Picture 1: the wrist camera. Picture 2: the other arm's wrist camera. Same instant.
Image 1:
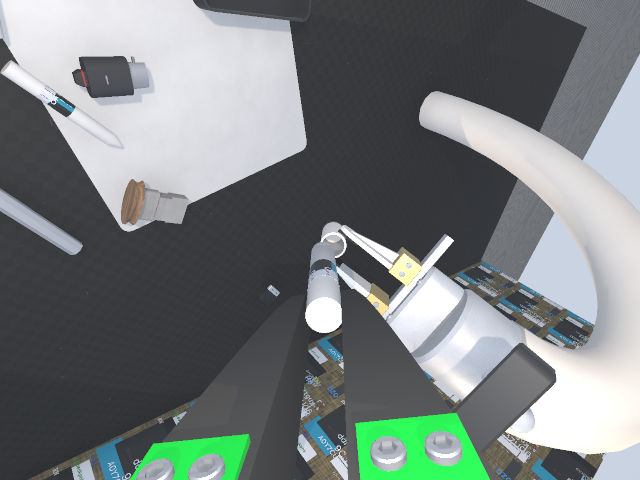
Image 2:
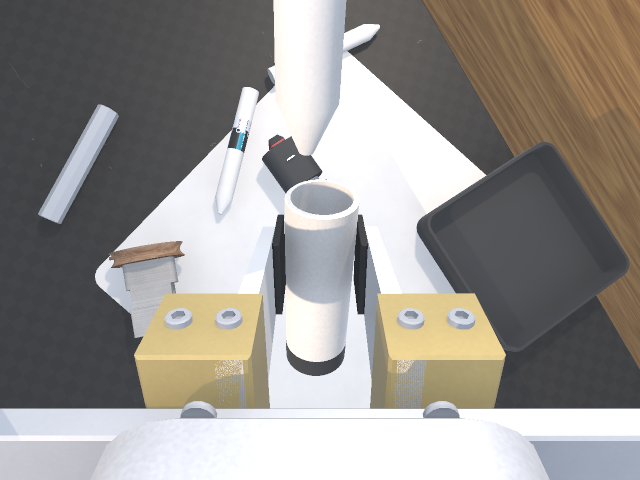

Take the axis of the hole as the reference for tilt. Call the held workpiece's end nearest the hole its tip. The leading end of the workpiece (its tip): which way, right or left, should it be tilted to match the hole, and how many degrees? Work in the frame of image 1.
Right, 2°
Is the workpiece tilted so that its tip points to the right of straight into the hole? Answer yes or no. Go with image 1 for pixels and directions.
no
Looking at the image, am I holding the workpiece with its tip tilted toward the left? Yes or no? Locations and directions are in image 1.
Yes
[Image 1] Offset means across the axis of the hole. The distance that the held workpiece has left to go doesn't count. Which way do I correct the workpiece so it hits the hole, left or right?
right
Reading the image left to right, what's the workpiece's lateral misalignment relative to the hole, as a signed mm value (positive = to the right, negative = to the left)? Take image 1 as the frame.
-7.3 mm
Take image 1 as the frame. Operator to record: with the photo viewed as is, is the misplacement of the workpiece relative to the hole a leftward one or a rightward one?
Leftward
